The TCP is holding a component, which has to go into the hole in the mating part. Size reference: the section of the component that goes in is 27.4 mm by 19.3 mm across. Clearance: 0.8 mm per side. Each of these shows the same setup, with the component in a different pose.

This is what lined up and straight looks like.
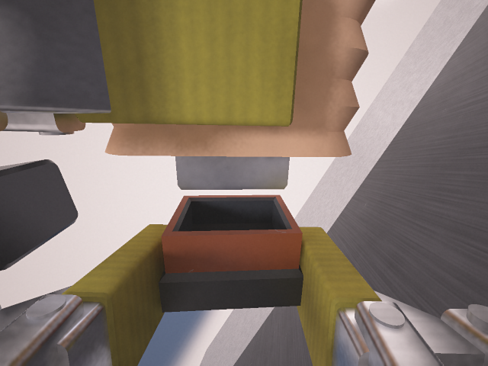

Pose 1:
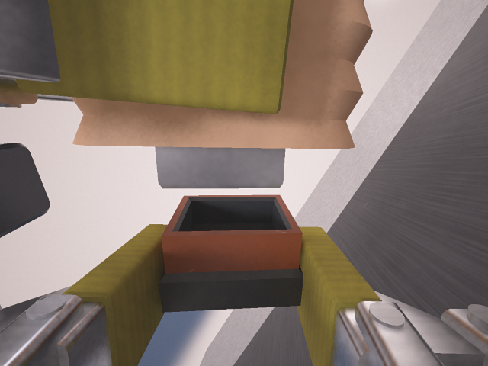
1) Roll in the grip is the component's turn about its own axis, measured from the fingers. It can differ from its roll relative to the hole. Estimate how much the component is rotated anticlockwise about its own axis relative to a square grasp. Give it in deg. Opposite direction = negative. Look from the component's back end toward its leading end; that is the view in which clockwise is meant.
0
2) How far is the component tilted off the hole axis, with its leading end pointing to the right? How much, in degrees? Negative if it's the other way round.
0
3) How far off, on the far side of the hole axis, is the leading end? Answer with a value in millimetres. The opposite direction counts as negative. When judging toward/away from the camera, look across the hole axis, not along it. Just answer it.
-5.8
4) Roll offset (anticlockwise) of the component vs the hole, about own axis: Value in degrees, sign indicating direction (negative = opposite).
0
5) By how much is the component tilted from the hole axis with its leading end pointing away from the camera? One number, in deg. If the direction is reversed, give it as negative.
-3
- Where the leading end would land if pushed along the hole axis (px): (224, 220)
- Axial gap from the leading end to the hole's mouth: 12.3 mm

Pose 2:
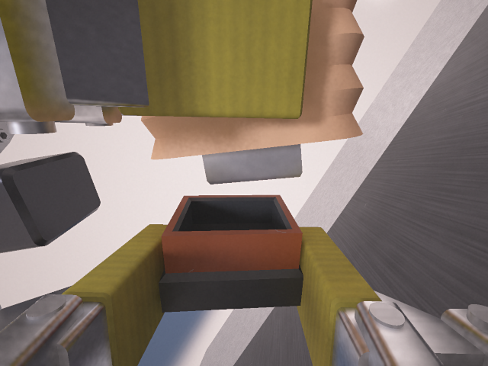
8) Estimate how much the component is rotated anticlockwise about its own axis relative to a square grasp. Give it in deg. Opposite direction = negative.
-13
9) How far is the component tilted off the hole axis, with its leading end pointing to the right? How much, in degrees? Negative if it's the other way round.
9
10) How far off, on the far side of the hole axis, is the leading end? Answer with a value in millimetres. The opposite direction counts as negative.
7.3
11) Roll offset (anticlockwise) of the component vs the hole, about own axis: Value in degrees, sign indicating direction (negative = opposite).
-13
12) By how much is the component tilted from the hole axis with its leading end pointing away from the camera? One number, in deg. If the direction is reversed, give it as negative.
-2
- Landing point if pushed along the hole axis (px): (256, 202)
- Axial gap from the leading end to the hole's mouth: 10.4 mm

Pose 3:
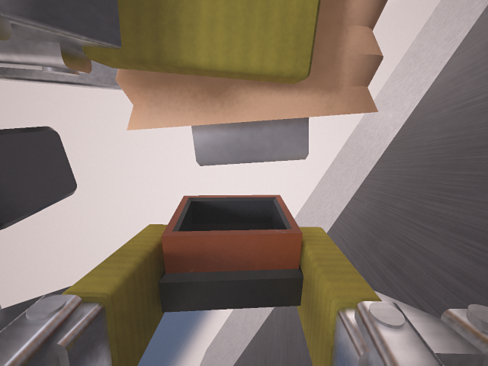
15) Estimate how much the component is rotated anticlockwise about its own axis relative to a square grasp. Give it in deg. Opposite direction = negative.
-6
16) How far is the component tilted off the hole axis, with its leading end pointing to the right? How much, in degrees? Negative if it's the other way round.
5
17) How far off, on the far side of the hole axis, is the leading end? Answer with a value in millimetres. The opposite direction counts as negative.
0.5
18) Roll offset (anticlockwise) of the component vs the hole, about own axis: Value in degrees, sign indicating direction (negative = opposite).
-6
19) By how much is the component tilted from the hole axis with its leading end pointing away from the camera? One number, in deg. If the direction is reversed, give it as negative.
-2
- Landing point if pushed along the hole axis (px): (251, 210)
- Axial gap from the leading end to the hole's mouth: 17.0 mm

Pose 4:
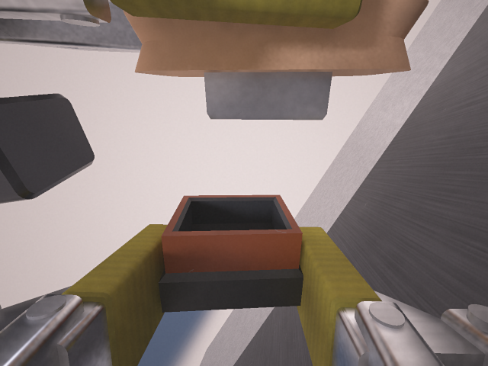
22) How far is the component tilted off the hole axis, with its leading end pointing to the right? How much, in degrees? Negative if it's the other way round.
1
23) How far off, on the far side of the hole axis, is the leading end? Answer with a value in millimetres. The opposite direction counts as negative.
0.9
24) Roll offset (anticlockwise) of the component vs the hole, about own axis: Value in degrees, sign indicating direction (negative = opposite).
-8
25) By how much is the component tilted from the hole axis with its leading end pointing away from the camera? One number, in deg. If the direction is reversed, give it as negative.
6
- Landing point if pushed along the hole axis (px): (261, 210)
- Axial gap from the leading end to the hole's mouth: 28.5 mm

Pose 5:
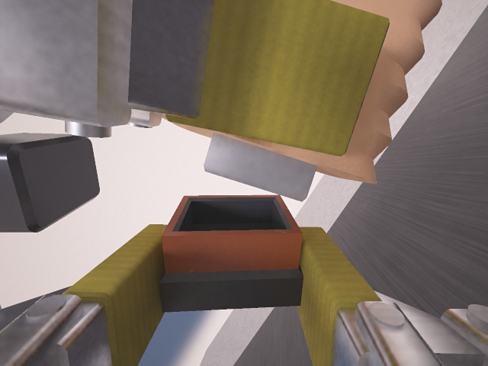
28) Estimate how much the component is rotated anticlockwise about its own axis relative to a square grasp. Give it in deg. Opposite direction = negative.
-8
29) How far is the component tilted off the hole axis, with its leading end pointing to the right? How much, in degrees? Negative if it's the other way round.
-17
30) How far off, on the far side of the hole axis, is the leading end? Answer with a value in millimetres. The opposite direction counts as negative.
0.3
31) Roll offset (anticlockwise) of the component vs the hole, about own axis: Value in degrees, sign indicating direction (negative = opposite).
-6
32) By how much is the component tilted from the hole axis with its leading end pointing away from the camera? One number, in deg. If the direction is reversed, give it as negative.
-13
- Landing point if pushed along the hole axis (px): (252, 210)
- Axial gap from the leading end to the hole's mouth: 9.0 mm

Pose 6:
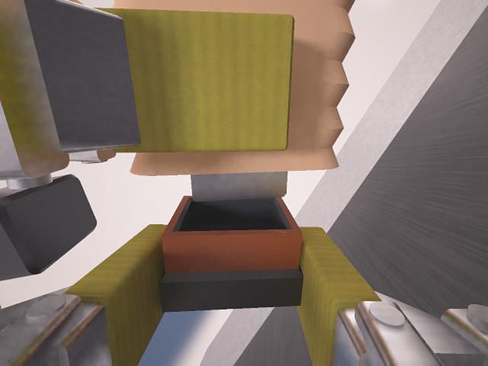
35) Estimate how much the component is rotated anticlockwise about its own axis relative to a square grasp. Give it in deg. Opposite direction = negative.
4
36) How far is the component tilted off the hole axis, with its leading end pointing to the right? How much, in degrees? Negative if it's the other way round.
1
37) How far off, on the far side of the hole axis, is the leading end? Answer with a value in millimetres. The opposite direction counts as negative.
7.2
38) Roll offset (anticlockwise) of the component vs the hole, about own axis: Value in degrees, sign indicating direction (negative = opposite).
4
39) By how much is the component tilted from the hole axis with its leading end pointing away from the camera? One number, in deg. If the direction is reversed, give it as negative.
-1
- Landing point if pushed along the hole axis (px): (237, 201)
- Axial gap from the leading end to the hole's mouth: 4.6 mm

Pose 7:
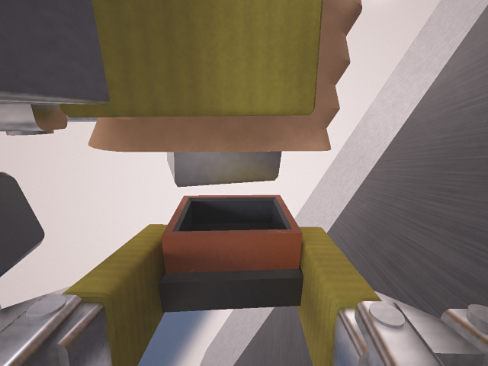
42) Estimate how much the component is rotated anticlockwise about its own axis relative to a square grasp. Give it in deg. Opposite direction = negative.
10
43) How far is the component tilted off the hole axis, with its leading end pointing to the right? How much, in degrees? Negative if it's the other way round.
-4
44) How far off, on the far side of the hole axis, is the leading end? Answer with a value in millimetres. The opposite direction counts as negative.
0.4
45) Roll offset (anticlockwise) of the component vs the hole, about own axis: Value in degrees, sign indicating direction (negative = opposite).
20
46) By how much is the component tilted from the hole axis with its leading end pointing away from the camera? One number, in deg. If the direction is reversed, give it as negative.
2
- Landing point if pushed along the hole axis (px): (220, 210)
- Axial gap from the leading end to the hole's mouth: 12.2 mm
